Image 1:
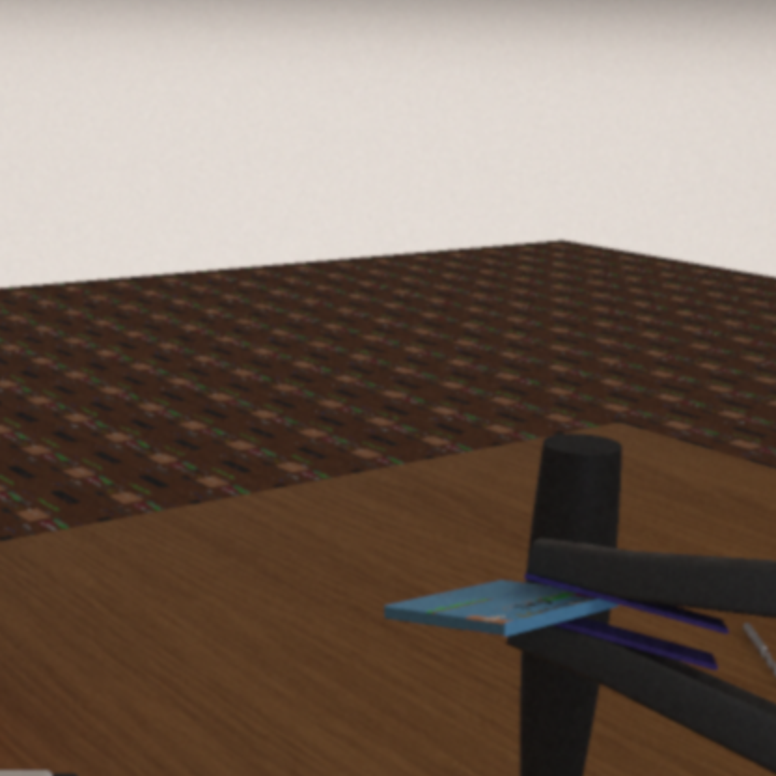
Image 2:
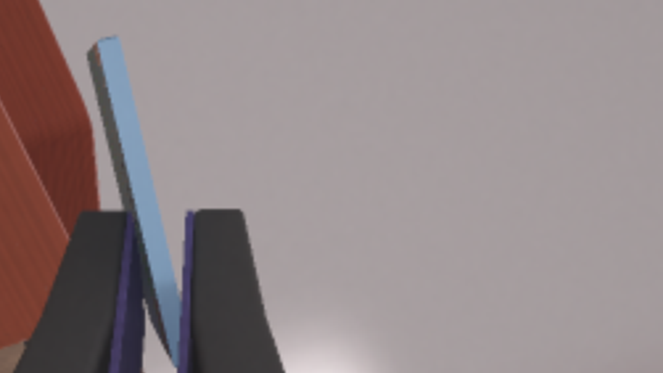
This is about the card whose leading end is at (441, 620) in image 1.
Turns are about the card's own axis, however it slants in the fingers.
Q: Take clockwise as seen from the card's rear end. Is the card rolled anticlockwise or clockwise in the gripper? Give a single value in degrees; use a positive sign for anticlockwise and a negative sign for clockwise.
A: -10

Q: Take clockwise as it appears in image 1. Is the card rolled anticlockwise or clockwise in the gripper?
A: Anticlockwise

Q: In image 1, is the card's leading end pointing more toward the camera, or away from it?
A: Toward
